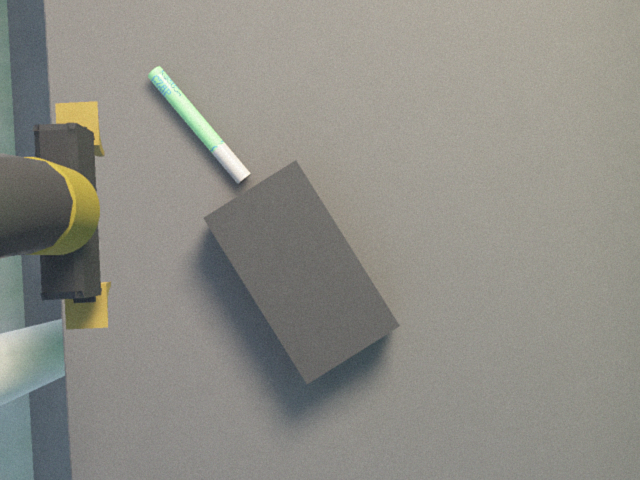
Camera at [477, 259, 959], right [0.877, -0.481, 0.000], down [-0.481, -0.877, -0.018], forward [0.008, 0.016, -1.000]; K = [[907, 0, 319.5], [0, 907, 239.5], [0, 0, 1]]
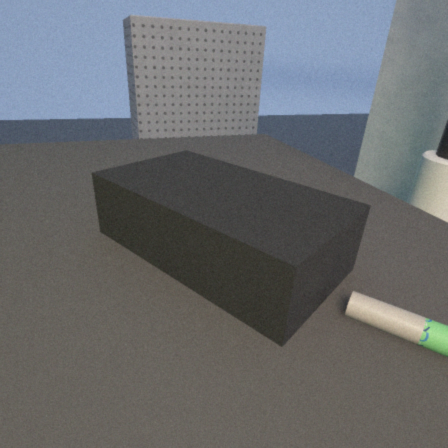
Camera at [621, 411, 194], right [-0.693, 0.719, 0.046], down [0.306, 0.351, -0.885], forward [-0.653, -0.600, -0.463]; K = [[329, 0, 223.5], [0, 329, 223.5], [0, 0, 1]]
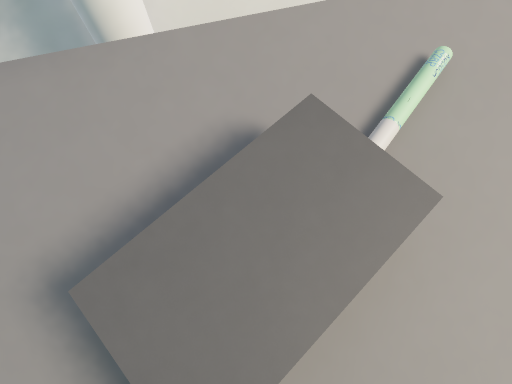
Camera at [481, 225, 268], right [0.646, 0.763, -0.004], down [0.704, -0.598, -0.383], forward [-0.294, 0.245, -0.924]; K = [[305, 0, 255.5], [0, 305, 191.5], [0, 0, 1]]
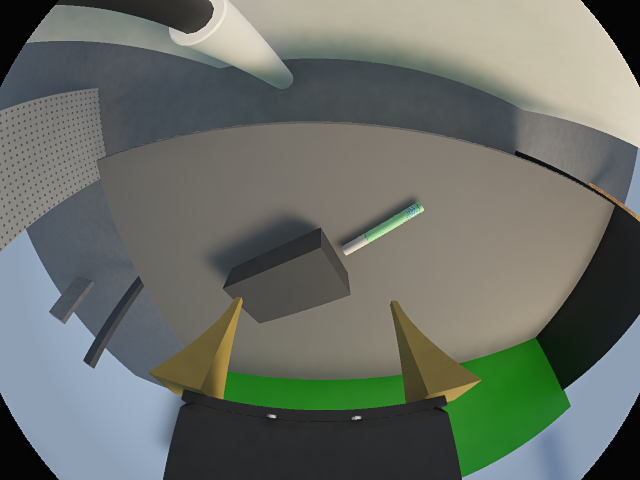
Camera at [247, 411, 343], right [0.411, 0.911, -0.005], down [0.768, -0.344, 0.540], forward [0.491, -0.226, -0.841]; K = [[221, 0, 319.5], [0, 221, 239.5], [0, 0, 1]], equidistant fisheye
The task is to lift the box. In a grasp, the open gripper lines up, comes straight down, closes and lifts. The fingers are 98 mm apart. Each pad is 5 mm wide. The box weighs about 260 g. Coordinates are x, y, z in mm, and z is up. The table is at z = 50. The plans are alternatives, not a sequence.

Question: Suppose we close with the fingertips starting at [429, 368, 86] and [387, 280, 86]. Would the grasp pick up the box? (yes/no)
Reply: no

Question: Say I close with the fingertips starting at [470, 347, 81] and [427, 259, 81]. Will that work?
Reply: No.
